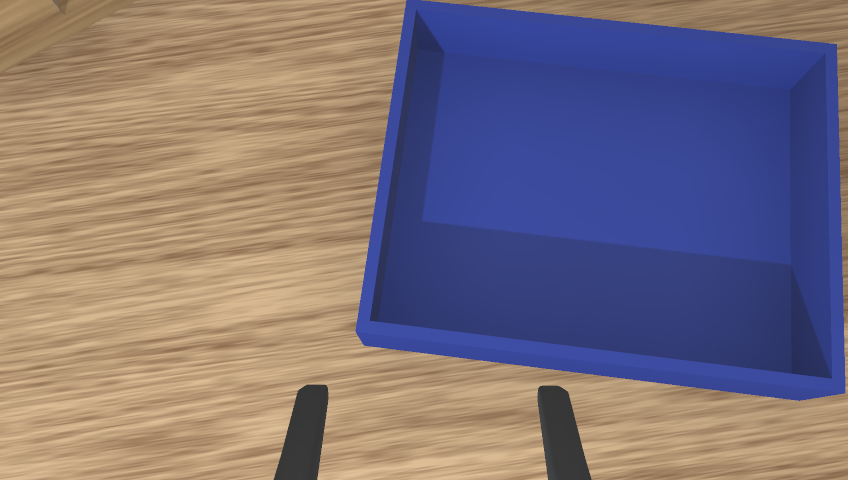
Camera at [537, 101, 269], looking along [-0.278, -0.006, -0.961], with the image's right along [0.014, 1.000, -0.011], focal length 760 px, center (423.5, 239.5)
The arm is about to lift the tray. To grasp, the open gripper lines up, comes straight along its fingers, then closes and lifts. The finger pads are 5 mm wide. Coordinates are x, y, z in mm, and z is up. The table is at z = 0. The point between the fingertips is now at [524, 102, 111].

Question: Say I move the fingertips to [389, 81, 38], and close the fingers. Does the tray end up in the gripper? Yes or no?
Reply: No

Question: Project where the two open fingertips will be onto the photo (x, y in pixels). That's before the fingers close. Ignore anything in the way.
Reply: [303, 13] and [428, 13]

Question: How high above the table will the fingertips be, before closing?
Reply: 38 mm

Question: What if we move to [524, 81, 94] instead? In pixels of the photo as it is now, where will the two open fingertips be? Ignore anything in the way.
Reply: [248, 397] and [438, 399]

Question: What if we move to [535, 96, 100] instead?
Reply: [305, 449] and [505, 450]

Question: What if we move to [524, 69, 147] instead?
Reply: [92, 376] and [361, 378]

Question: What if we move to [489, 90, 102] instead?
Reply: [285, 240] and [472, 241]
